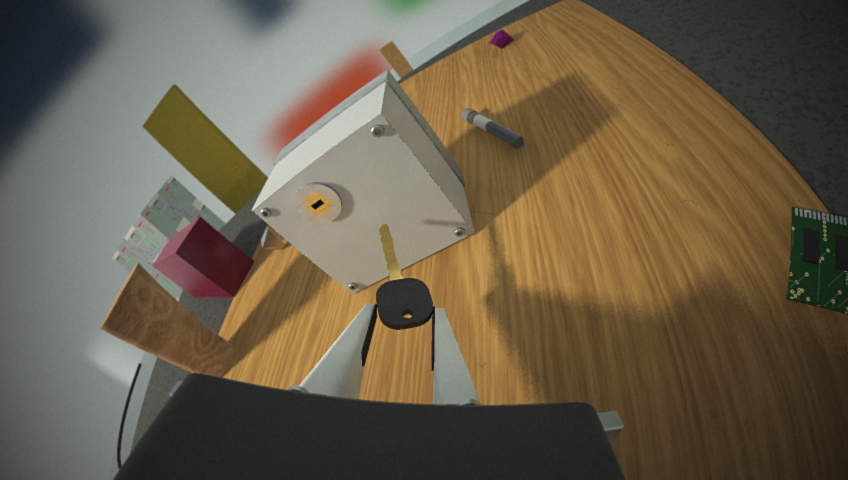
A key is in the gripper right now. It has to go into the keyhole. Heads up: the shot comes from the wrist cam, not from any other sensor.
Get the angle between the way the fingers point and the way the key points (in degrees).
29
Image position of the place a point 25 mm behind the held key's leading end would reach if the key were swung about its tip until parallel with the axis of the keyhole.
(382, 266)
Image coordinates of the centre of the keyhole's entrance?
(317, 204)
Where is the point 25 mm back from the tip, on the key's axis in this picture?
(394, 267)
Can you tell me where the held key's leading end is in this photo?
(384, 226)
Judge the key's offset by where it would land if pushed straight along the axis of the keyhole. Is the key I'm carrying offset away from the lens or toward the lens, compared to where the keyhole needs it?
It's offset away from the lens.
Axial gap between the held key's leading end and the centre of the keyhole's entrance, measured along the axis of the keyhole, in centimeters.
0.34 cm
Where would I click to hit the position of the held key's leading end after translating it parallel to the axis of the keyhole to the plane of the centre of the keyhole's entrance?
(385, 221)
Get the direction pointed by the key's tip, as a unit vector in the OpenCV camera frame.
[-0.24, -0.69, 0.69]
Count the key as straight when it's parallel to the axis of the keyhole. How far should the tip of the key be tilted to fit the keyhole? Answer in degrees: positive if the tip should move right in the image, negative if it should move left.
+11°
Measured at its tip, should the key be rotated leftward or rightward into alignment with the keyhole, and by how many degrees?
Rightward, 11°
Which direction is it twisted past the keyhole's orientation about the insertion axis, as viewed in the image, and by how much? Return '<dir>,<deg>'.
clockwise,35
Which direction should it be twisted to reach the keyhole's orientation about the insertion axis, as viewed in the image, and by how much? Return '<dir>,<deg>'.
counterclockwise,35
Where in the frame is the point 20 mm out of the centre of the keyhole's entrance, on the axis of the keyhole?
(309, 233)
